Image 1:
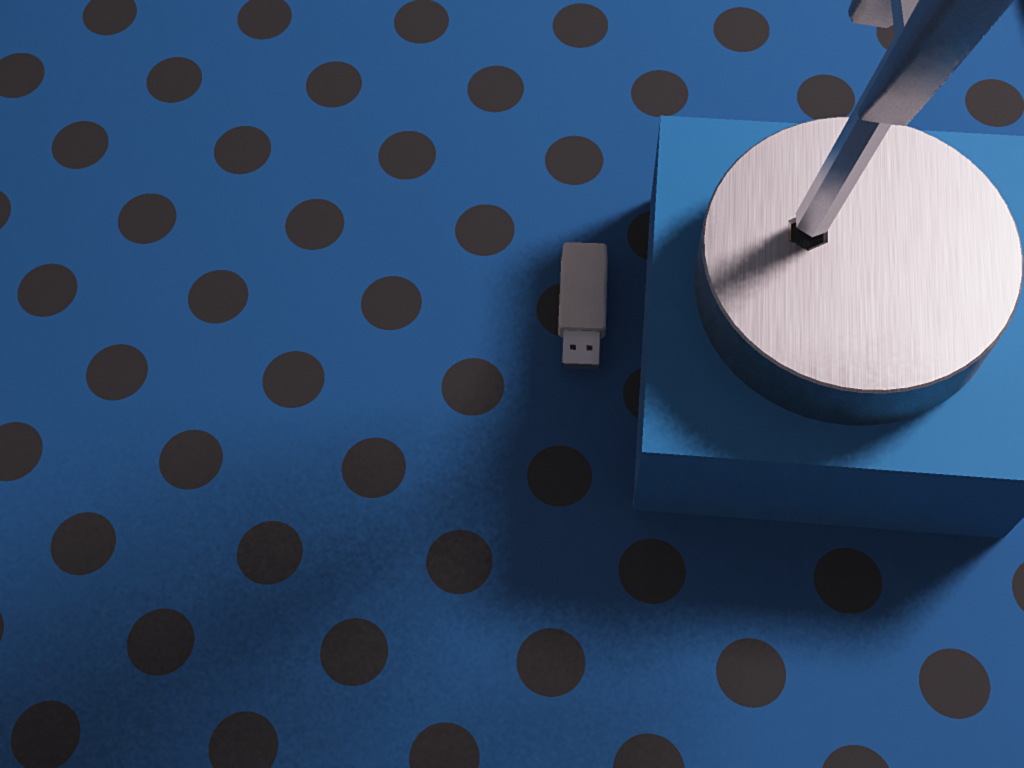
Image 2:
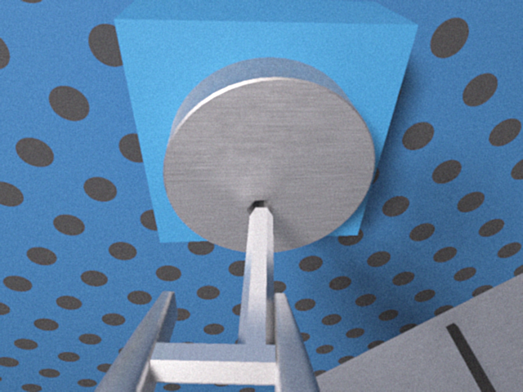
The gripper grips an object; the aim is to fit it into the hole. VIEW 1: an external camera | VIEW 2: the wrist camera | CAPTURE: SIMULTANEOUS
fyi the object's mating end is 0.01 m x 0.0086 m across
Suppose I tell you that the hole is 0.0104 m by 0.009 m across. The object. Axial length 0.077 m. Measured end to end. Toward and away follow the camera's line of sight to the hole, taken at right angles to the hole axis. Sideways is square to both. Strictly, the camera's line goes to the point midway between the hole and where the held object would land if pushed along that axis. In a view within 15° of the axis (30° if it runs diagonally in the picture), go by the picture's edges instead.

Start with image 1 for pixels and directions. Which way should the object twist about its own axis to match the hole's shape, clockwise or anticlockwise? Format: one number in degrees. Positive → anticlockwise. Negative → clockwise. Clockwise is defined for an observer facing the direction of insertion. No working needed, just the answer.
-1.6
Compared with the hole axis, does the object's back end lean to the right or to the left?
Right
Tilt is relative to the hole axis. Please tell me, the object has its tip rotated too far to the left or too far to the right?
Too far to the left.
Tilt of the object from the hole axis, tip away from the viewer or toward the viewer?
Toward
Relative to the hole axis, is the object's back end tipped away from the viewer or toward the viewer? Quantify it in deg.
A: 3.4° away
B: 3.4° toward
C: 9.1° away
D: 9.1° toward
C
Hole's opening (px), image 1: (807, 231)
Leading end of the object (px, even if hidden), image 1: (810, 223)
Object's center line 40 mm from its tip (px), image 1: (865, 128)
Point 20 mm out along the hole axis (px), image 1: (820, 192)
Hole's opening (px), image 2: (260, 209)
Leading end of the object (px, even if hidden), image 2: (261, 215)
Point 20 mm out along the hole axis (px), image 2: (264, 242)
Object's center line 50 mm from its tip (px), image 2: (257, 301)
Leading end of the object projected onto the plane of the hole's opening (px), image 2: (260, 209)
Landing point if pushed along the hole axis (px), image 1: (807, 231)
